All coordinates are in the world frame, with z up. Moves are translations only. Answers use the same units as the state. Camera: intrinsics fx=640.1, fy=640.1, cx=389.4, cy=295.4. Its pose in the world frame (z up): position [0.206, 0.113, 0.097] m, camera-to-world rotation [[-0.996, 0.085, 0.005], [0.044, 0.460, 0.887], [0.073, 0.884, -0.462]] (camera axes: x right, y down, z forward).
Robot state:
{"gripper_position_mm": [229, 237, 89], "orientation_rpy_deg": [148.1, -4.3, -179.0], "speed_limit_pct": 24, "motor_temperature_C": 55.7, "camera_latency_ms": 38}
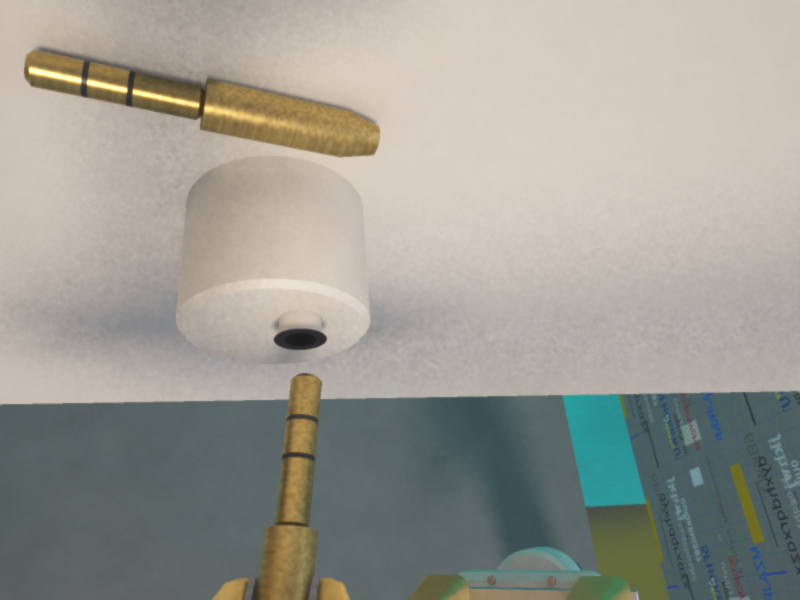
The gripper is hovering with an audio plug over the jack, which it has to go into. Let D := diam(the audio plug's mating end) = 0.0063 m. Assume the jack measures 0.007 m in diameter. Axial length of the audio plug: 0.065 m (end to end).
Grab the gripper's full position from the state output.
[229, 237, 89]
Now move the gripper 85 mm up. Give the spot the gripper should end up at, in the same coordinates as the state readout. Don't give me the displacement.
[229, 237, 174]
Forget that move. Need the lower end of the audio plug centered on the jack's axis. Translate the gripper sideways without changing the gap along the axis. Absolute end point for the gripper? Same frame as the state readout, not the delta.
[231, 243, 89]
